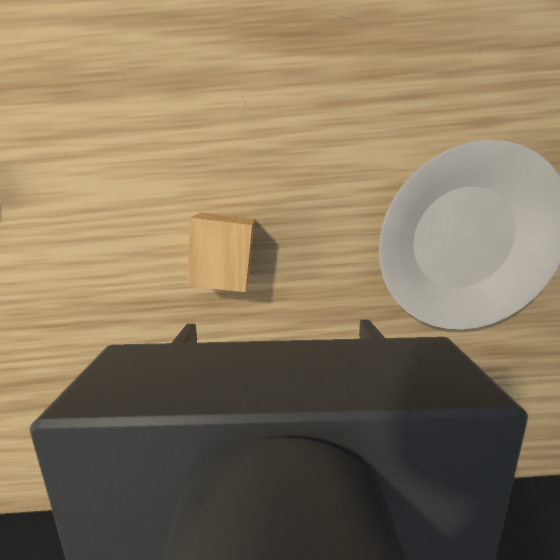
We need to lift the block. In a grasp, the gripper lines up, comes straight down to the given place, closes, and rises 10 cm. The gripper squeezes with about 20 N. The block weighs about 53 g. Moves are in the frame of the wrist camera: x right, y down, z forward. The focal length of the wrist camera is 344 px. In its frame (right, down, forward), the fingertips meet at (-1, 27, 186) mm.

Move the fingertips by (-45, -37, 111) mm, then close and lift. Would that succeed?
Yes.
